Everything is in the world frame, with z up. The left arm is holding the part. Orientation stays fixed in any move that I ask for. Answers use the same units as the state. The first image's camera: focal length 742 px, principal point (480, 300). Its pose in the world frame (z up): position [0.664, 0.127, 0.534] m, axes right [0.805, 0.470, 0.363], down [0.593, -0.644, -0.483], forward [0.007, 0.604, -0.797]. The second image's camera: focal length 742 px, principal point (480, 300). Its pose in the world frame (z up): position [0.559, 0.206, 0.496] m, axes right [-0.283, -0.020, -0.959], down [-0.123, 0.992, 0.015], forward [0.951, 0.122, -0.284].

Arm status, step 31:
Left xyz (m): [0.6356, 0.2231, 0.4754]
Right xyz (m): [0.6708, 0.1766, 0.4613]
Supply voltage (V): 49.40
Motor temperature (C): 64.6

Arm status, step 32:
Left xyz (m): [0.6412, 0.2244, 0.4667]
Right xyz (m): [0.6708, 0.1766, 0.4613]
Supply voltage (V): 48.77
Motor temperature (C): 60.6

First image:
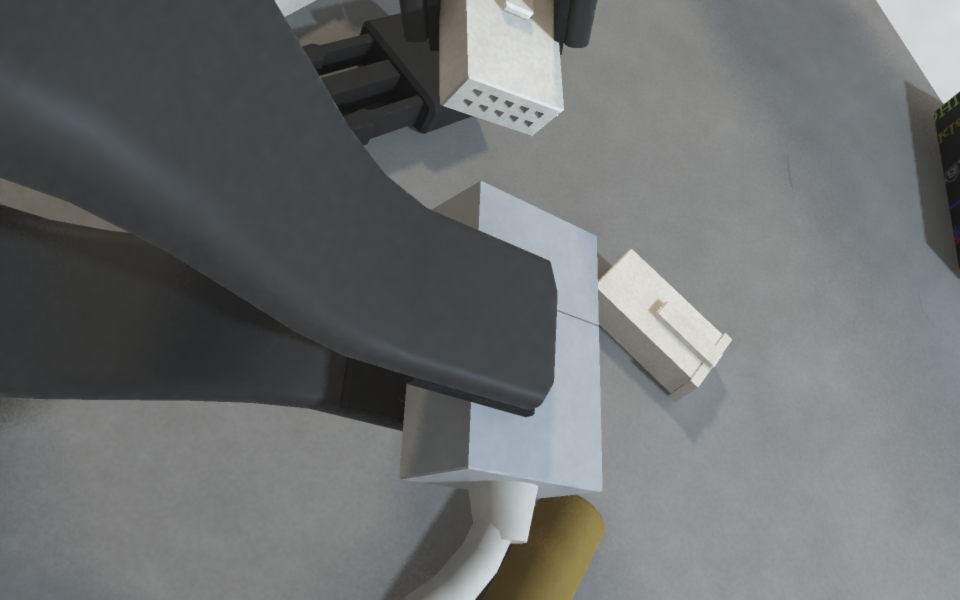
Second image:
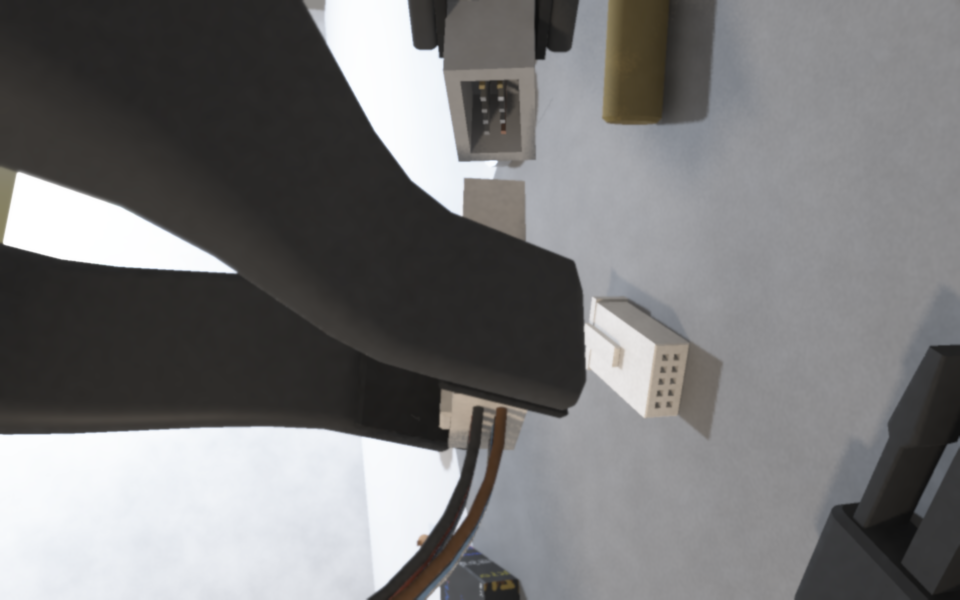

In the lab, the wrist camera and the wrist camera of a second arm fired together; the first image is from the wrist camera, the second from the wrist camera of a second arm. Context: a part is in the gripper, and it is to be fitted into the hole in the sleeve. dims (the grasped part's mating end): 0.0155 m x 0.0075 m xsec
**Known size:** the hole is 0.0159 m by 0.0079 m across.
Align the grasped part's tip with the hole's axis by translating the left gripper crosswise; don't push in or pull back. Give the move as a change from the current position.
[0.0015, 0.0010, -0.0007]
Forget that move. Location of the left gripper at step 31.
[0.6356, 0.2231, 0.4754]
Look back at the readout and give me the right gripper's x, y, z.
[0.6708, 0.1766, 0.4613]
